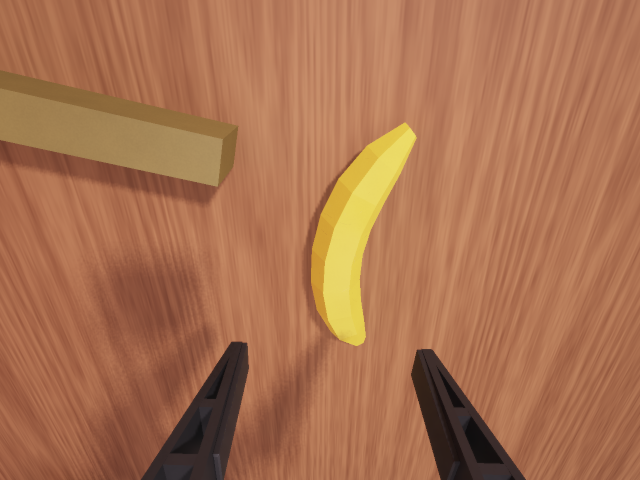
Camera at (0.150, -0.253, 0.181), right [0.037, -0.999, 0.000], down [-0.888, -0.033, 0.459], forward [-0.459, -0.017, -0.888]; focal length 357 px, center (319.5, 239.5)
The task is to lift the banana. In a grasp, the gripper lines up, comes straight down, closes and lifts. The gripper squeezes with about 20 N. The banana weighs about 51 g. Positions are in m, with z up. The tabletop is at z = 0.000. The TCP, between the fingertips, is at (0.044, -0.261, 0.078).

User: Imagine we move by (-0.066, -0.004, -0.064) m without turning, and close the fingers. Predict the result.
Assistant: The fingers miss it, and close on air.

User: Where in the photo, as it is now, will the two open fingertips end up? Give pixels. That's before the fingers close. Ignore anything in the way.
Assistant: (278, 356) and (380, 360)
